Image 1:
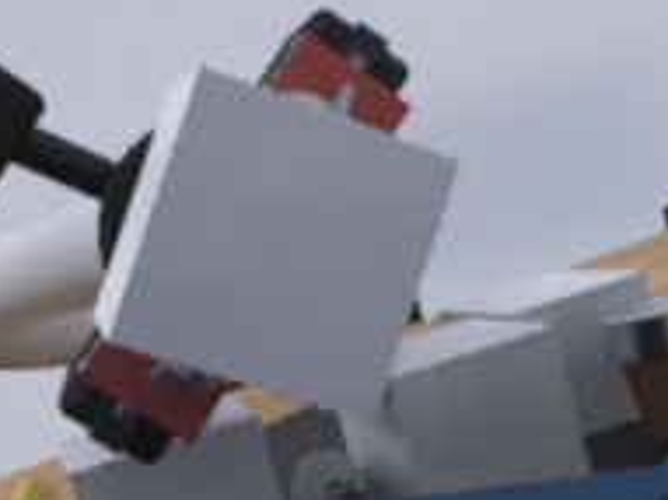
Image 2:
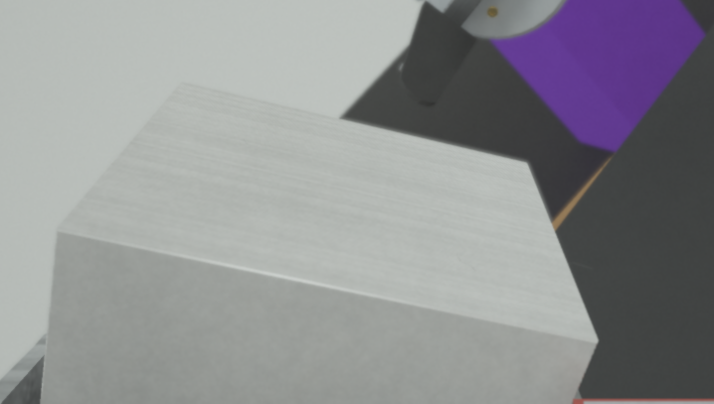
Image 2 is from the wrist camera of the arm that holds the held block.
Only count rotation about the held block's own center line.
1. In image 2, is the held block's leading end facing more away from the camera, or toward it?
away
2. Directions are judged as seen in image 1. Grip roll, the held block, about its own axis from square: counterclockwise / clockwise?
counterclockwise
